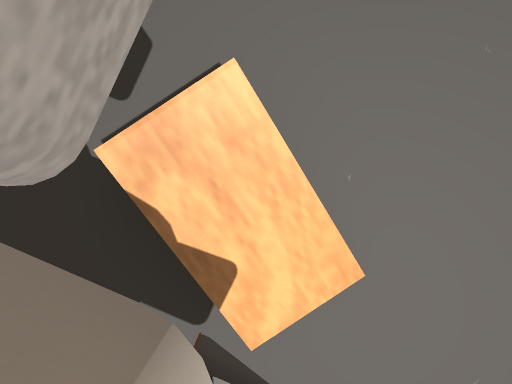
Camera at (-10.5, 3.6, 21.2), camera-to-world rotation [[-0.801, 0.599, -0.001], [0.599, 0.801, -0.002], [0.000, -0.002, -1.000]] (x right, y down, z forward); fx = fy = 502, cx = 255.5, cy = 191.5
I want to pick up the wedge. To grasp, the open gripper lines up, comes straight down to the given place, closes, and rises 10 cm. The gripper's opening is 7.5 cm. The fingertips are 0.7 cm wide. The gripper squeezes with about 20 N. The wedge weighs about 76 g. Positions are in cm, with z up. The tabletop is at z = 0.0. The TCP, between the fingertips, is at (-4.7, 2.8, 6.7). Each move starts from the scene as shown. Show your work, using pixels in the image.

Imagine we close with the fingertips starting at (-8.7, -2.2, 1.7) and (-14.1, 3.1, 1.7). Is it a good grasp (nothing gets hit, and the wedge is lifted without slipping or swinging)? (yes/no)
Open fingertips: (130, 101) and (321, 126)
Their height above the table: 1.7 cm
Way in: clear.
The fingers overlap it by 2.5 cm from their tips.
They meet a corner or a slope.
That's too steep for friction to hold.
Answer: no

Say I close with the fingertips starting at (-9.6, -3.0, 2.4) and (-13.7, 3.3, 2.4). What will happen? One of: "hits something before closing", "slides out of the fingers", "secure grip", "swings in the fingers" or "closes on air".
Open fingertips: (130, 66) and (318, 134)
Their height above the table: 2.4 cm
Way in: clear.
The fingers overlap it by 1.8 cm from their tips.
They meet a corner or a slope.
That's too steep for friction to hold.
Answer: slides out of the fingers
